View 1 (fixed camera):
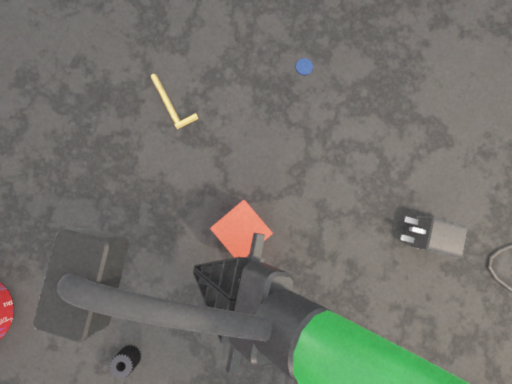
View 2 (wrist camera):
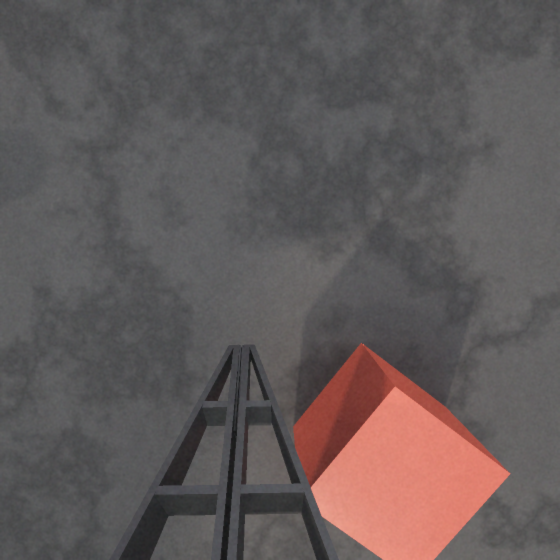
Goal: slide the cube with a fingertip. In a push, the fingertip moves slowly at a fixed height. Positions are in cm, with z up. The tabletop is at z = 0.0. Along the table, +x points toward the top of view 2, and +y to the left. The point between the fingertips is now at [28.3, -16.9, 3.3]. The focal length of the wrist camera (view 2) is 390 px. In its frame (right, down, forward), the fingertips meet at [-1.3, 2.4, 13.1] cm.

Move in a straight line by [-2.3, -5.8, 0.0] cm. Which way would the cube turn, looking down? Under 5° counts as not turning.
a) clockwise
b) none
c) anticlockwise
a

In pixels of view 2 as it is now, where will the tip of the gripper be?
[410, 416]

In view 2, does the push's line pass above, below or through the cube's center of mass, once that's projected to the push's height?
Above it

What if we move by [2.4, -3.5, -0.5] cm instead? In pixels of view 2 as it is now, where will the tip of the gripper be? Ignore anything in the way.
[345, 278]

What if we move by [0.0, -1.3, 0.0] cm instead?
[280, 350]
